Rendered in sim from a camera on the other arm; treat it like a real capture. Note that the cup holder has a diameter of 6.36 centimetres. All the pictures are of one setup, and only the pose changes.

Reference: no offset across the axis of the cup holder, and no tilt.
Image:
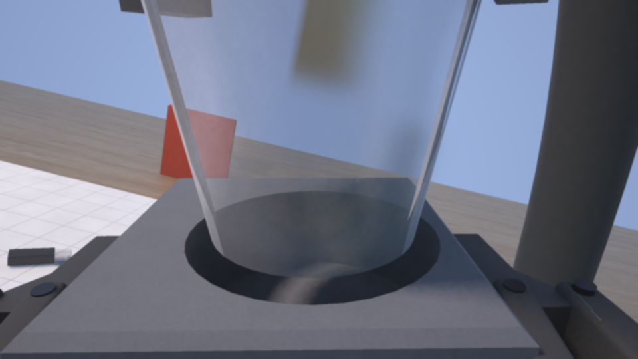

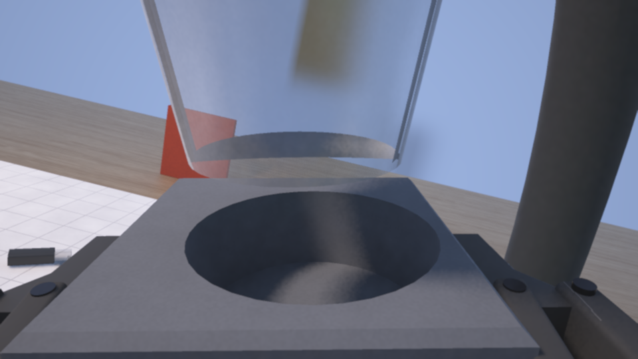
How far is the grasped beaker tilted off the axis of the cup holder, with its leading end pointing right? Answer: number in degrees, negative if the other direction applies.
0
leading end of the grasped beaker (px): (296, 154)
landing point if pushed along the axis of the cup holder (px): (297, 230)
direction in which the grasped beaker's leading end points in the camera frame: [0.00, 0.95, 0.30]

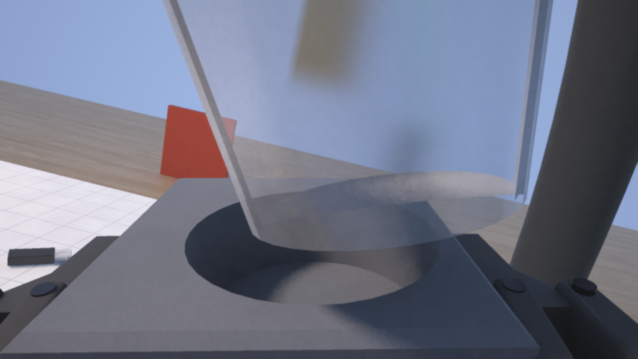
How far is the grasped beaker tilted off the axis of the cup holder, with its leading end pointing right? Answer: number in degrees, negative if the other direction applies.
9
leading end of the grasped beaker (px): (380, 202)
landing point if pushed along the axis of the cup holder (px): (376, 277)
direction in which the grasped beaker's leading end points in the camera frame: [0.15, 0.97, 0.17]
